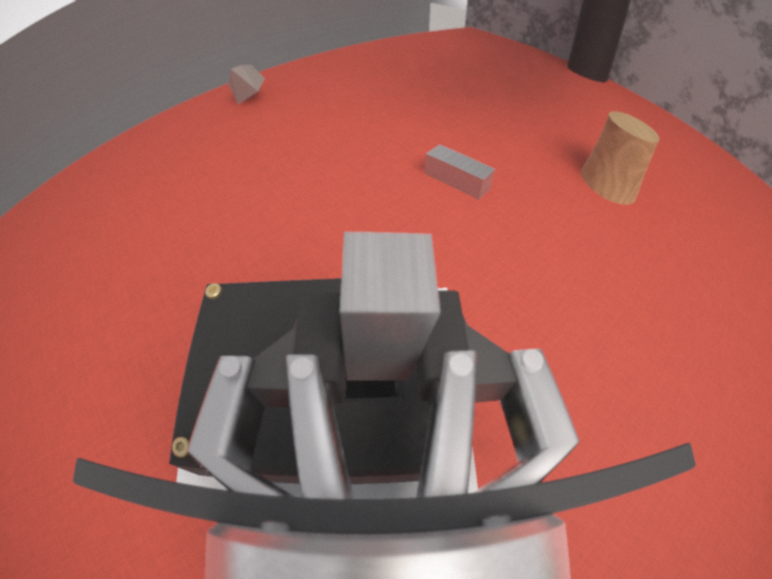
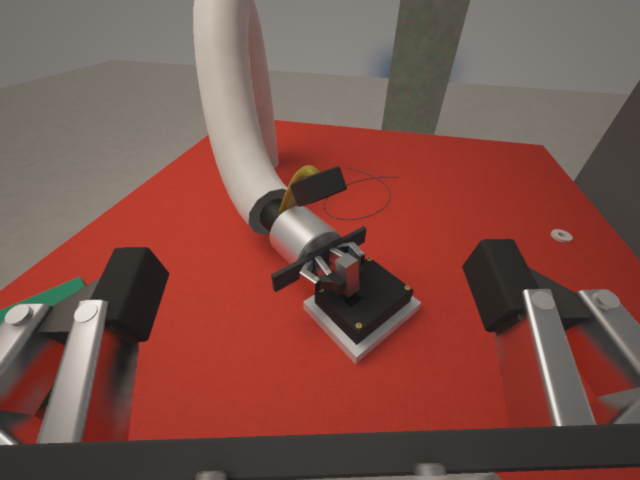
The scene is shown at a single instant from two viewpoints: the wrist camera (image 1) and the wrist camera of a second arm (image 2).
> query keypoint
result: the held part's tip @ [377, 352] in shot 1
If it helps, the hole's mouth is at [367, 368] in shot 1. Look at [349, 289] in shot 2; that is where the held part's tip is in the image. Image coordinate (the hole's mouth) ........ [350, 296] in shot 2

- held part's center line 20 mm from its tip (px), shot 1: [381, 321]
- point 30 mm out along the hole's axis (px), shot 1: [362, 315]
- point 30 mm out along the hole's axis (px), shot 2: [353, 278]
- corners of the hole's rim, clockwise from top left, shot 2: [339, 295], [351, 287], [362, 297], [350, 306]
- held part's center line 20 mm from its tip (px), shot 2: [347, 275]
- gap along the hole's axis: 13.6 mm
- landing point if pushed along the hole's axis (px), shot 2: [348, 297]
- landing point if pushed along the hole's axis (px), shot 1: [378, 372]
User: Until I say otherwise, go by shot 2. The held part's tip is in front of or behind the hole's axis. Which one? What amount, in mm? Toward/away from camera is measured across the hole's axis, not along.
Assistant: in front, 1.4 mm
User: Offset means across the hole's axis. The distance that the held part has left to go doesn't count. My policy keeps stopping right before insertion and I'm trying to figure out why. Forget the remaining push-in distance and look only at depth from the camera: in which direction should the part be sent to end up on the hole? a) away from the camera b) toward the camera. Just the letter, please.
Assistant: a
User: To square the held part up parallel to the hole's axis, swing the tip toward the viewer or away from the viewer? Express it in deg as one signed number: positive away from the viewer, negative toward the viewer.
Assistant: 2.1
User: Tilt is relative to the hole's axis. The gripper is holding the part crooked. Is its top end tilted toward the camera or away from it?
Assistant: away
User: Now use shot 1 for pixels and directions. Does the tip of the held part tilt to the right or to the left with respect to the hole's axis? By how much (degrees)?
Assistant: left, 3.4°
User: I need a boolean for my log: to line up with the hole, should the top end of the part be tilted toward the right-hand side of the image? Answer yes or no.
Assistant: no
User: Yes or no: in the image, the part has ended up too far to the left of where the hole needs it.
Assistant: No
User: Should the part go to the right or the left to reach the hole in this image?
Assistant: The left
